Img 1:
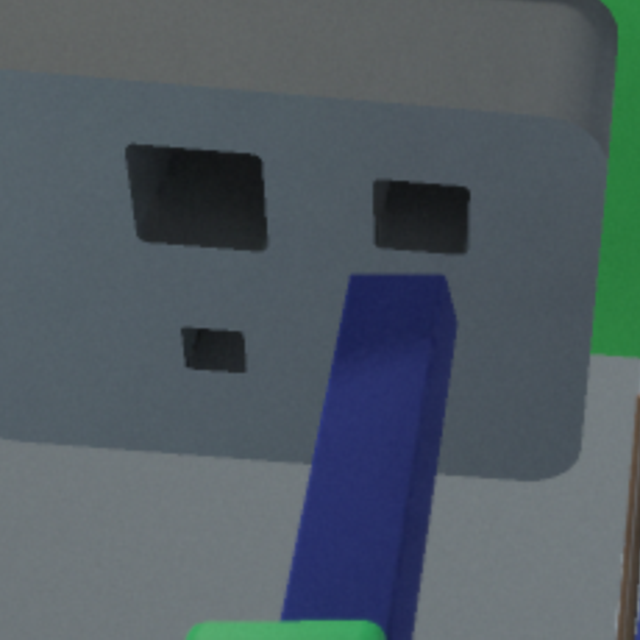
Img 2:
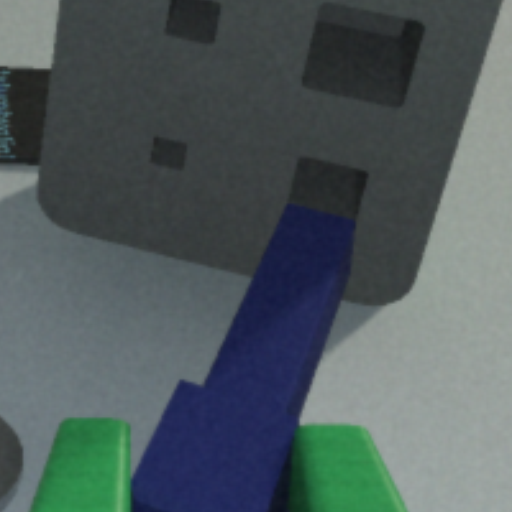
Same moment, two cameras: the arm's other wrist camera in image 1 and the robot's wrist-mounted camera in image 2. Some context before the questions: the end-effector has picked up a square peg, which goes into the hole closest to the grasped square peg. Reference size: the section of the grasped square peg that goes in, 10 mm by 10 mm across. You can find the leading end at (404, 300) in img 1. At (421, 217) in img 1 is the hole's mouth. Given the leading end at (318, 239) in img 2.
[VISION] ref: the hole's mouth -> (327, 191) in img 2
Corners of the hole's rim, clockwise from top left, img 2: (299, 155), (369, 171), (354, 226), (285, 209)
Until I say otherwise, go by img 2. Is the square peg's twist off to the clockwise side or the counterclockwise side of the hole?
counterclockwise
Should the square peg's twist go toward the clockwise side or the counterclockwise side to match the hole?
clockwise
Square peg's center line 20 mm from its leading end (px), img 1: (373, 480)
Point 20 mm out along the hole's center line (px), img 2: (320, 280)
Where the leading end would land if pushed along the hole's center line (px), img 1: (421, 222)
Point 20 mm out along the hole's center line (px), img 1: (390, 358)
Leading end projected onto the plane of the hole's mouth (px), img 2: (322, 190)
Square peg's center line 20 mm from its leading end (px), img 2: (280, 332)
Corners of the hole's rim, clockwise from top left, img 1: (372, 178), (469, 186), (468, 255), (374, 248)
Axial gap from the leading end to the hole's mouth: 11.6 mm
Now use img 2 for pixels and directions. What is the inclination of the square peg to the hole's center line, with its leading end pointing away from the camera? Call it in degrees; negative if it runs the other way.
1
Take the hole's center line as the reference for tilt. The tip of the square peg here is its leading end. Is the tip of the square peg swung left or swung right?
It's swung right.
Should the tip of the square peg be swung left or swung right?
It should be swung left.
